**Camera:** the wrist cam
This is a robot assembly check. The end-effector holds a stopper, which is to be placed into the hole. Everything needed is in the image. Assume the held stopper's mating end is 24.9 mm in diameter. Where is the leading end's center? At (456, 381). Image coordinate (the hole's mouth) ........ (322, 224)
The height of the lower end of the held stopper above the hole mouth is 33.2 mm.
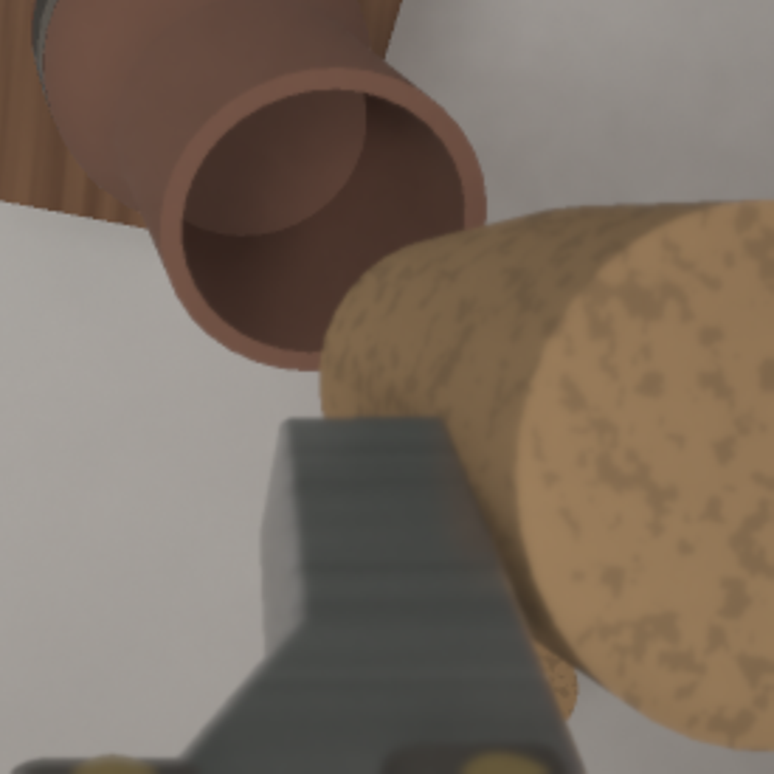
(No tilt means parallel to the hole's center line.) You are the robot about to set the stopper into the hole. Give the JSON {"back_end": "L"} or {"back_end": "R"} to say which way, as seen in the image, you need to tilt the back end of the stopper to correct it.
{"back_end": "L"}

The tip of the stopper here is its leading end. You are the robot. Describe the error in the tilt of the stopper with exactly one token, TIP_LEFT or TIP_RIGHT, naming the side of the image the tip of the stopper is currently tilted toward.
TIP_LEFT

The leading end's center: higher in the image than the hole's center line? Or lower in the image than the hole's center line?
higher

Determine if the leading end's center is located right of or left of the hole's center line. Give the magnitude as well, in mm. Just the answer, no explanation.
right, 0.1 mm

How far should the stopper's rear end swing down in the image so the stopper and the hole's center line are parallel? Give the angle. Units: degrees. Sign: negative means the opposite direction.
18

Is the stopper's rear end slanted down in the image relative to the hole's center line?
no
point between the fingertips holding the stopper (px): (675, 479)
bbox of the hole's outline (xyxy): [182, 89, 464, 352]
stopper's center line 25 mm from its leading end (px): (705, 453)
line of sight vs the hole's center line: 26°
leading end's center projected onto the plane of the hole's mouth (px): (325, 212)
